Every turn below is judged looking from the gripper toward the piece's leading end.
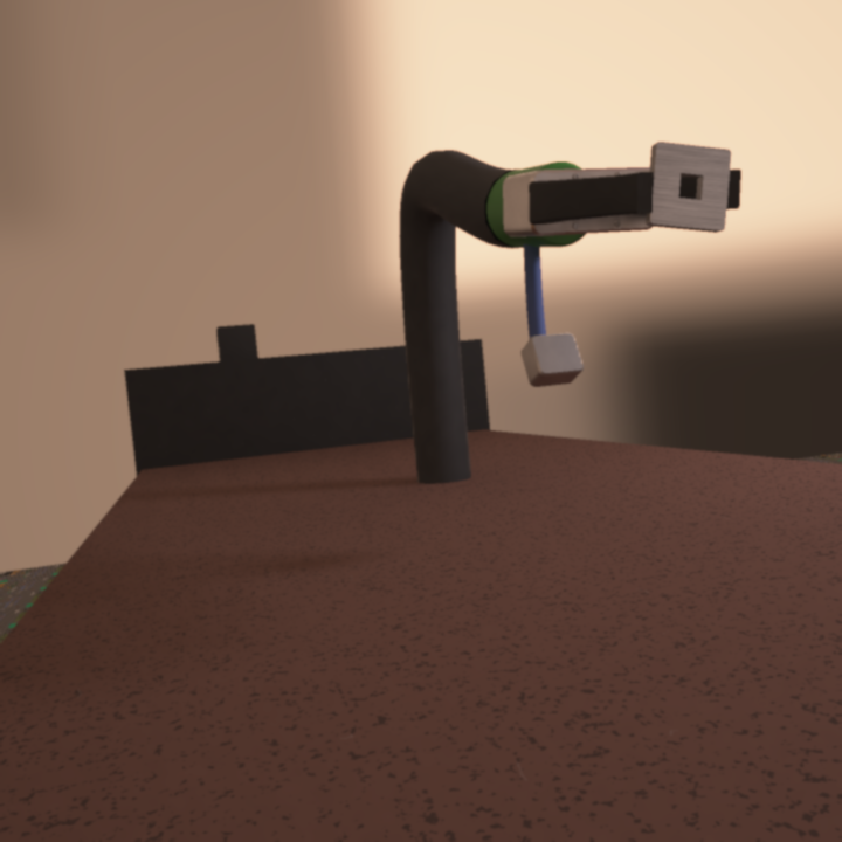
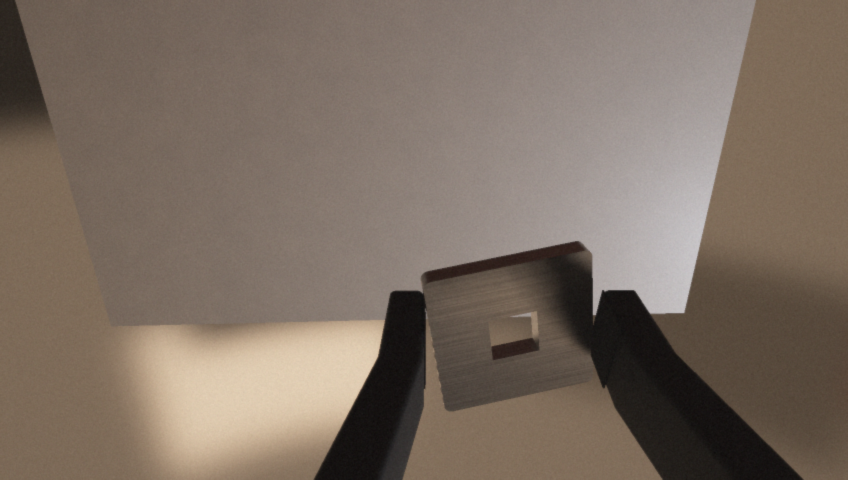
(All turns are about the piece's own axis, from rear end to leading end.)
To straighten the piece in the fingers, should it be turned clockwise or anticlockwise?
clockwise
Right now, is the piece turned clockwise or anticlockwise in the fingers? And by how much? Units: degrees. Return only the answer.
9° anticlockwise
